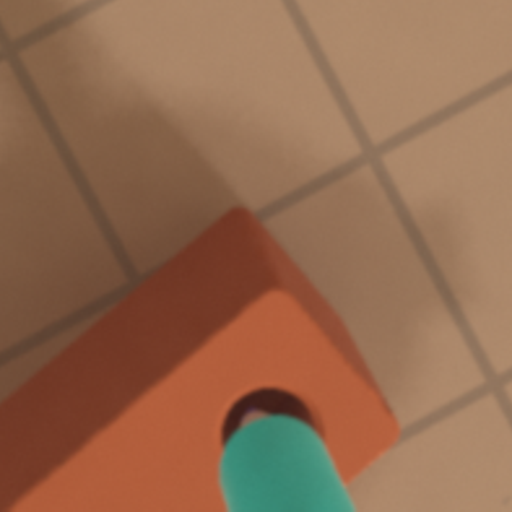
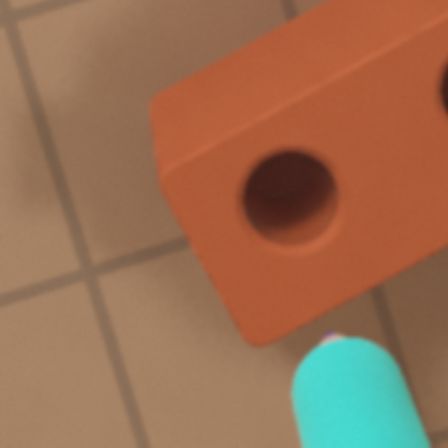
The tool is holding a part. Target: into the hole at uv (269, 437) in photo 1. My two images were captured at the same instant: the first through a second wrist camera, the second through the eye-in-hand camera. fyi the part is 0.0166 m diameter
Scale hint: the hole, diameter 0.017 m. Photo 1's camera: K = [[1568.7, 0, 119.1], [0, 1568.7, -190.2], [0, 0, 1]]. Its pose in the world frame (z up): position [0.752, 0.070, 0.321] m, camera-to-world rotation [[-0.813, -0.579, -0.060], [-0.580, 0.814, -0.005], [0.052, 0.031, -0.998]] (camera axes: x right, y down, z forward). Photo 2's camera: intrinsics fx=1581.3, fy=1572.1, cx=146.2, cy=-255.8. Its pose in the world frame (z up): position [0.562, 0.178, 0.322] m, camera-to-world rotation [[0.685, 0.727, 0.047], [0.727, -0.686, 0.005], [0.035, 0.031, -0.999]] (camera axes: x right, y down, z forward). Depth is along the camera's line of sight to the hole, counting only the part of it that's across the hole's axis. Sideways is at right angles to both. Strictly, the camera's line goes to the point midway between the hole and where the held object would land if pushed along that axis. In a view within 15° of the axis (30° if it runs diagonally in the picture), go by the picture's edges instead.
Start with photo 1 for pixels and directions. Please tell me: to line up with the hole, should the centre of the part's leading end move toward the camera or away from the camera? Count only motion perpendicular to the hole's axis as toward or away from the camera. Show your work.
Photo 1: leading end at [251, 413], hole at [269, 437]
Photo 2: leading end at [331, 337], hole at [291, 201]
Let g be the gap along the axis, d the offset away from photo 1's camera, and s the offset to the right in photo 1
s ≈ -1.6 mm
In photo 1 it looks -4.3 mm out along the axis: 0.42 g + 0.91 d + 0.01 s = -4.3
In photo 2 it looks 21.7 mm out along the axis: 0.33 g - 0.91 d - 0.23 s = 21.7
Solving: g = 22.7 mm, d = -15.2 mm
So: Away
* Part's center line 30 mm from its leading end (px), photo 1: [286, 500]
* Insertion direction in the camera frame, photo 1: [-0.05, -0.03, 1.00]
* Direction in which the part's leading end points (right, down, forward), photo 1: [-0.08, -0.03, 1.00]
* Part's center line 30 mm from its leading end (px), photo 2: [357, 422]
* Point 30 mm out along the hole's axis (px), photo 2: [316, 262]
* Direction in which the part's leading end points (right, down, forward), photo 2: [-0.01, -0.03, 1.00]
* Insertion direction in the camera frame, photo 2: [-0.04, -0.03, 1.00]
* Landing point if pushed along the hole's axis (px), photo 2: [311, 284]
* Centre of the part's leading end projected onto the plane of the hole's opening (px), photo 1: [234, 360]
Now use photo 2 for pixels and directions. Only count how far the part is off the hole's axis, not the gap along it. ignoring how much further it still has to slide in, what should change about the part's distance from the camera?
make it closer
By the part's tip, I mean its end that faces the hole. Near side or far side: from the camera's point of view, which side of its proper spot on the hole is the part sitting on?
Far side
